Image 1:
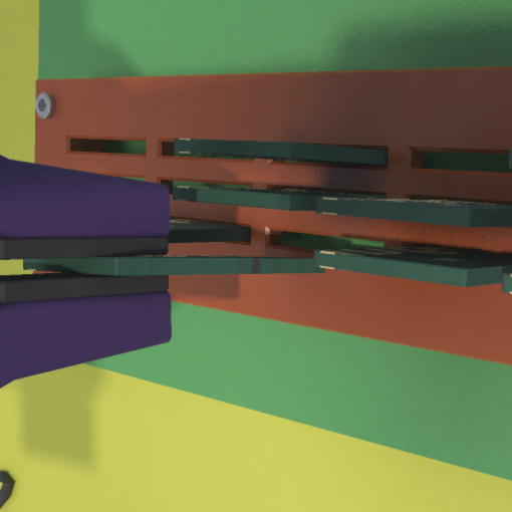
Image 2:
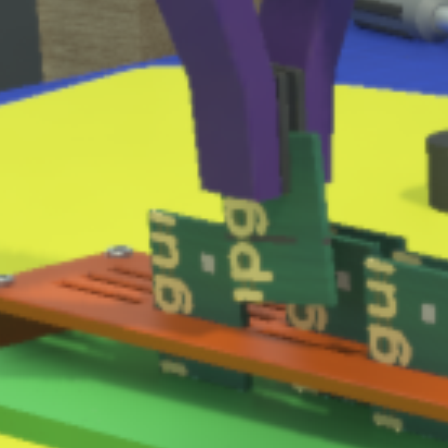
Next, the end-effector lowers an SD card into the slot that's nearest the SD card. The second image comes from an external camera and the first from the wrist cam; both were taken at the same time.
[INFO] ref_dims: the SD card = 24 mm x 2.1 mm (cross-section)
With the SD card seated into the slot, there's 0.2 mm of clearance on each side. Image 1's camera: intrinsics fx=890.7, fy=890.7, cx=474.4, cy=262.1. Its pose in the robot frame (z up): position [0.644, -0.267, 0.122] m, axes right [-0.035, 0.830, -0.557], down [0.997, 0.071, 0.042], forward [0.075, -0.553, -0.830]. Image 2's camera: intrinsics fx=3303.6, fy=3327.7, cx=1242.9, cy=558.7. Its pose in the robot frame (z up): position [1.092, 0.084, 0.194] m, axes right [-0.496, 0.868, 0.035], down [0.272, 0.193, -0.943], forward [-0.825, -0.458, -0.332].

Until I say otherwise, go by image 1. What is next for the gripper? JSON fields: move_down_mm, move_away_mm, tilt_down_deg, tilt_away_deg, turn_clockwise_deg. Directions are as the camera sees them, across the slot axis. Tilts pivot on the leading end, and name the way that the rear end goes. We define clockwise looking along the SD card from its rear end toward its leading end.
{"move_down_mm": -2.8, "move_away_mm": -2.6, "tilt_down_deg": 3, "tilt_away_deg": -6, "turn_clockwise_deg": 5}

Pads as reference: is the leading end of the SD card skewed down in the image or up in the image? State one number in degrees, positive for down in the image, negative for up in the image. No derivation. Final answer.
2
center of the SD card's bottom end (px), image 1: (273, 263)
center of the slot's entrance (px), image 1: (321, 243)
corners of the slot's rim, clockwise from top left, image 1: (267, 229), (381, 241), (380, 258), (267, 244)
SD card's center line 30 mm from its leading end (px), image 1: (81, 264)
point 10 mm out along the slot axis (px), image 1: (274, 245)
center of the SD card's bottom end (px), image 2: (285, 302)
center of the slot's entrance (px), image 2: (308, 341)
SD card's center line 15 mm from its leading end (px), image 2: (276, 223)
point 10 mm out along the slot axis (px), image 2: (305, 290)
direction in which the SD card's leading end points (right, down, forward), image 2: [0.03, 0.97, 0.26]
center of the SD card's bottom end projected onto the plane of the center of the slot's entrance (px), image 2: (287, 343)
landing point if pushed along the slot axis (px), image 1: (310, 261)
